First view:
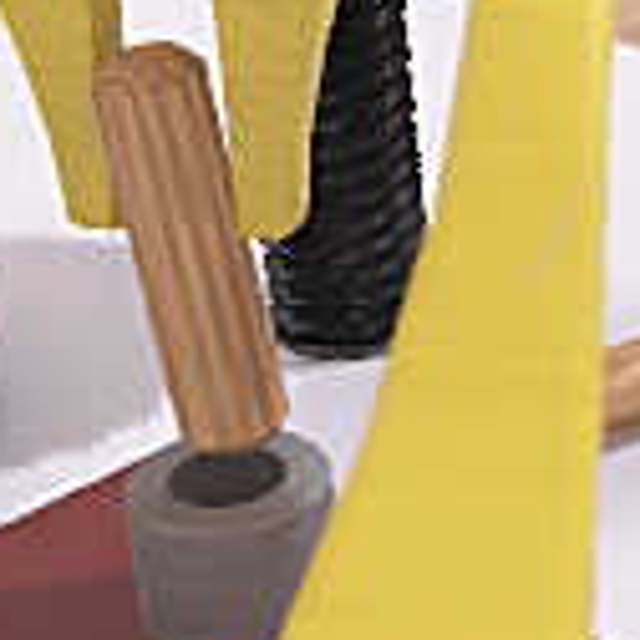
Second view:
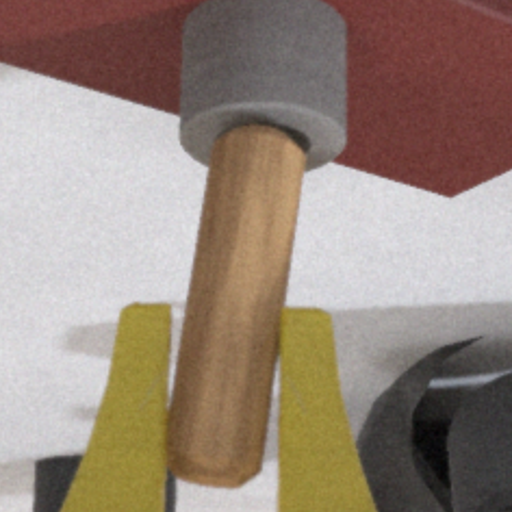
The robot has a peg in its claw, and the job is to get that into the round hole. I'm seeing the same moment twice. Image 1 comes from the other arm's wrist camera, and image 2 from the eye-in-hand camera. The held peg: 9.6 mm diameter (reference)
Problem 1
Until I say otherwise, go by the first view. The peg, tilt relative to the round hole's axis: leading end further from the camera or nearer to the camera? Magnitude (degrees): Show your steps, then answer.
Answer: If it were straight, the peg would be seen about 61° from end-on
It's seen about 65° from end-on
Its tail end leans 65 - 61 = 4° further from the camera, so its leading end points nearer to the camera
Final answer: nearer, 4°
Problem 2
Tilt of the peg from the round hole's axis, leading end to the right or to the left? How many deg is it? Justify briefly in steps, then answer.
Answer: Leading end at x=239, y=438
30 mm back along its center line: x=157, y=114
If it were straight, that would be at x=196, y=117
The difference has a component of 38.3 px to the left
At about 12.5 px/mm, that's 38.3 / 12.5 = 3.1 mm
Its tail end leans asin(3.1 / 30) = 6° that way, so its leading end points to the right
Final answer: right, 6°
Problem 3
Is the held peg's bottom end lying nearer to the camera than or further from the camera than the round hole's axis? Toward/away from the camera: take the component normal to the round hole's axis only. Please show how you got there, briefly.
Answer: The first view: leading end at x=239, y=438, round hole at x=227, y=476
The second view: leading end at x=260, y=140, round hole at x=262, y=144
Let g be the gap along the axis, d the offset away from the first view's camera, and s the offset to the right in the first view
s ≈ 1.4 mm
In the first view it looks 3.0 mm out along the axis: 0.87 g + 0.5 d = 3.0
In the second view it looks -0.4 mm out along the axis: 0.9 g - 0.39 d - 0.17 s = -0.4
Solving: g = 1.4 mm, d = 3.6 mm
Final answer: further
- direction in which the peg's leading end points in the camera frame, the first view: [0.17, 0.90, 0.39]
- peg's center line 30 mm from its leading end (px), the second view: x=216, y=427
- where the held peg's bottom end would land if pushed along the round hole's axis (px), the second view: x=260, y=127
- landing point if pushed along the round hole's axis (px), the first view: x=241, y=452
